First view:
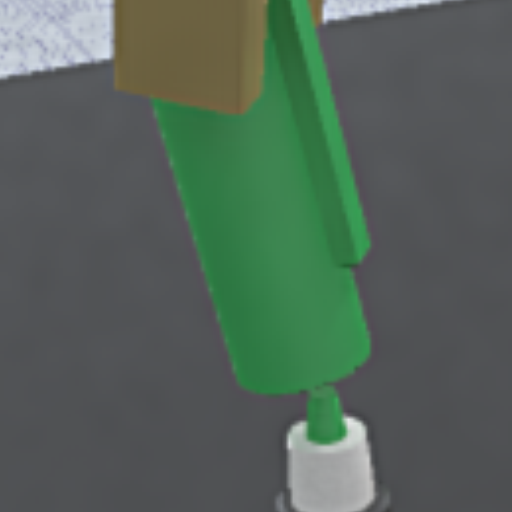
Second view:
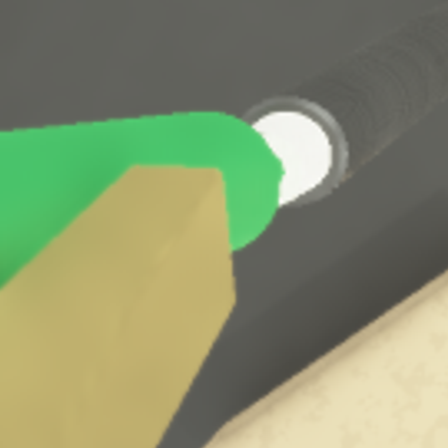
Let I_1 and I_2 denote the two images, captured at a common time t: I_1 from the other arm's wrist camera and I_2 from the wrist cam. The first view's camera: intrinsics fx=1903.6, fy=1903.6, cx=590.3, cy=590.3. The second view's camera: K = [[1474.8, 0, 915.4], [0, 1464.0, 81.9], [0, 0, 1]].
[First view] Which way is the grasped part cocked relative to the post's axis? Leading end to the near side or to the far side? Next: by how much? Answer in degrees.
near side, 4°

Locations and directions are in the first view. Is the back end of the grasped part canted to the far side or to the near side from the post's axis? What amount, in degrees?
far side, 4°

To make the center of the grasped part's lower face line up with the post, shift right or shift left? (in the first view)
right

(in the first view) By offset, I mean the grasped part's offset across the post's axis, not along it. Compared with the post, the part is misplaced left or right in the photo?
Left

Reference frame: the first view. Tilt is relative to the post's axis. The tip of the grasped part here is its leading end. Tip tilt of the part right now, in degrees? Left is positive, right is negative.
-9°

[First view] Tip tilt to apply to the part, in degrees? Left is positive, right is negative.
+9°

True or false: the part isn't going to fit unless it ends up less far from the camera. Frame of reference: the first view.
False
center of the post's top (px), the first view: (322, 391)
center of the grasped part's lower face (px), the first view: (304, 364)
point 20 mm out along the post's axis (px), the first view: (302, 202)
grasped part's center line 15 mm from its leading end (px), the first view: (263, 220)
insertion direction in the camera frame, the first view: [0.01, 0.83, 0.56]
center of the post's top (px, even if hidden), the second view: (243, 182)
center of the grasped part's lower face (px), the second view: (206, 183)
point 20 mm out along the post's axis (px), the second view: (150, 245)
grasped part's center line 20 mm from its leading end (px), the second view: (108, 206)
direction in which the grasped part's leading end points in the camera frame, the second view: [-0.09, -0.02, 1.00]
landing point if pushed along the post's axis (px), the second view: (223, 173)
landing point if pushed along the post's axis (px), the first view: (308, 399)

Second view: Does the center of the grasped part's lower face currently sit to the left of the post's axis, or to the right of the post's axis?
left
